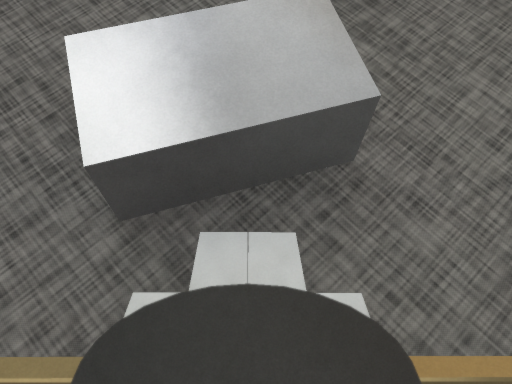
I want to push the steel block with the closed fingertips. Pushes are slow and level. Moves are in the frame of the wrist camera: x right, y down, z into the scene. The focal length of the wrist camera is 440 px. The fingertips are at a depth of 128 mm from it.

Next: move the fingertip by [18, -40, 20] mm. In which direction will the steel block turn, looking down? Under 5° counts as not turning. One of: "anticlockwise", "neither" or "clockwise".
anticlockwise

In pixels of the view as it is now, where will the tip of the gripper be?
[301, 124]

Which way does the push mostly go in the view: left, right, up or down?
up

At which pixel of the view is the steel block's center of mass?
[221, 103]

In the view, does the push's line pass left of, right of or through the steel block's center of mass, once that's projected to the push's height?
Right of it

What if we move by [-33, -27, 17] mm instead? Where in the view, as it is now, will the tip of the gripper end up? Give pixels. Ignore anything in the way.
[147, 162]

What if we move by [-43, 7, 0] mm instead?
[100, 273]
